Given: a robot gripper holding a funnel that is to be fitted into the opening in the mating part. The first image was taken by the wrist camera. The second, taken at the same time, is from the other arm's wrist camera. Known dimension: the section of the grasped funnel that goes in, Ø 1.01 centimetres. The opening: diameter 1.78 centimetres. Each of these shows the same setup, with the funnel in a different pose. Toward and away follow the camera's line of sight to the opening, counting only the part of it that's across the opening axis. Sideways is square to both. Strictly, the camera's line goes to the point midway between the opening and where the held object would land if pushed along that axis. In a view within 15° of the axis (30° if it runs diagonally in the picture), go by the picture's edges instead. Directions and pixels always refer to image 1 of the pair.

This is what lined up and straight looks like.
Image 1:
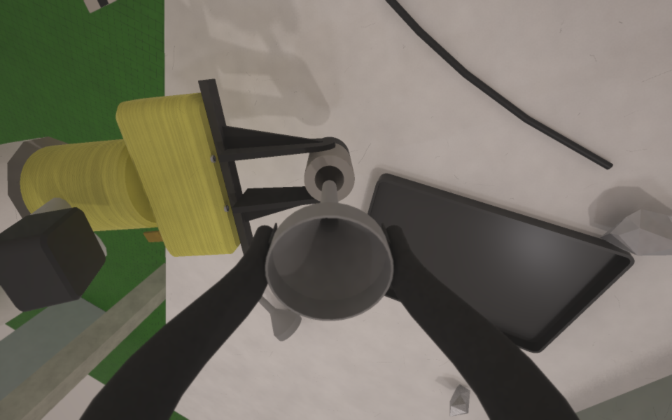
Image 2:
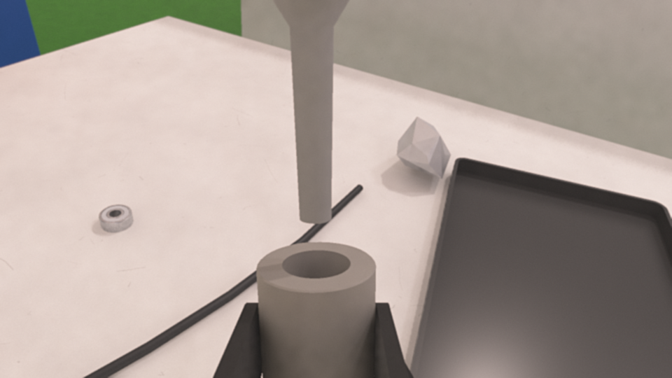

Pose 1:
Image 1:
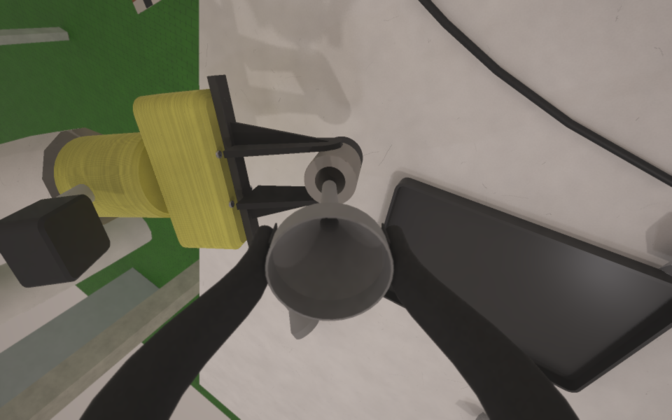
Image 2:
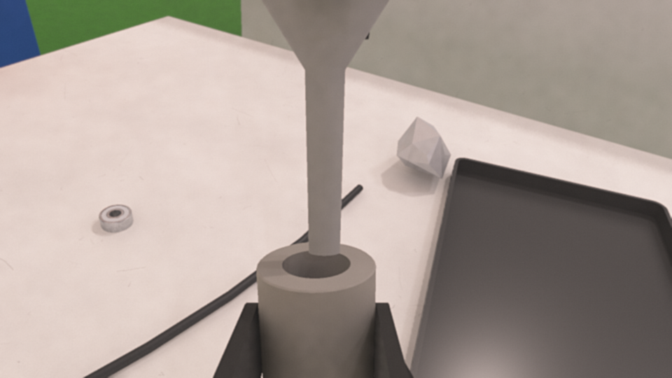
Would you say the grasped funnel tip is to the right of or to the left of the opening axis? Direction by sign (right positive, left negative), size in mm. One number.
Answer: 1
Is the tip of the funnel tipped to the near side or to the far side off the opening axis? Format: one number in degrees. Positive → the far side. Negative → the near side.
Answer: 4.1
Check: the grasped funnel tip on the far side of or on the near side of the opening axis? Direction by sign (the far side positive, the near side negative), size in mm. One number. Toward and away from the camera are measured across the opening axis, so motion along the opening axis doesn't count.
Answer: 2
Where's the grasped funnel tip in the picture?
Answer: (329, 187)
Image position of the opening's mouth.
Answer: (330, 181)
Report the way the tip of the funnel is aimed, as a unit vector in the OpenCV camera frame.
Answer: [0.00, -0.43, 0.90]

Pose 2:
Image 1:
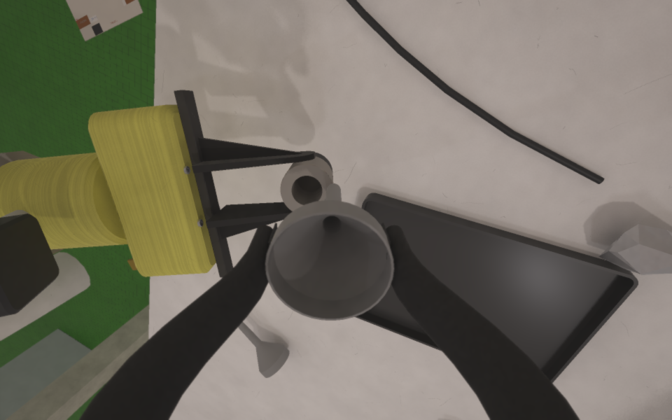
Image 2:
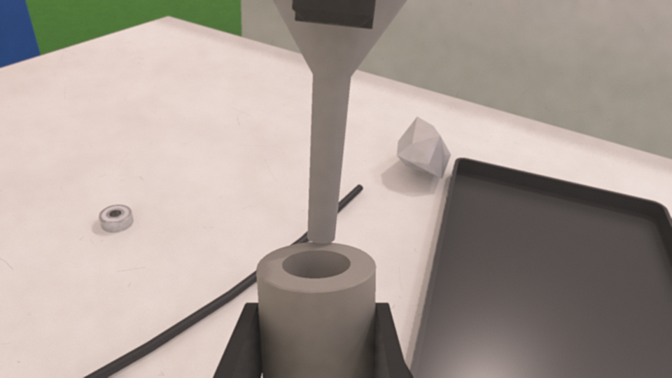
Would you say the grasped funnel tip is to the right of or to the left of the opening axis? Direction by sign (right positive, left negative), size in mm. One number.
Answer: 15
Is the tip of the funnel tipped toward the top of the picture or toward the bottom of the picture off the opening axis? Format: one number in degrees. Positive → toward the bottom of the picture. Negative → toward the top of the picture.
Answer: -4.7
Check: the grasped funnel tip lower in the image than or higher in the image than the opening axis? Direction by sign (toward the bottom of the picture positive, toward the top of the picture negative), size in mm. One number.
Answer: -1
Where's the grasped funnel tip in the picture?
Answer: (333, 190)
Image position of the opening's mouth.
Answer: (307, 190)
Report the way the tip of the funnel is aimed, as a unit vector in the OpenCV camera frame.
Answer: [0.03, -0.40, 0.91]
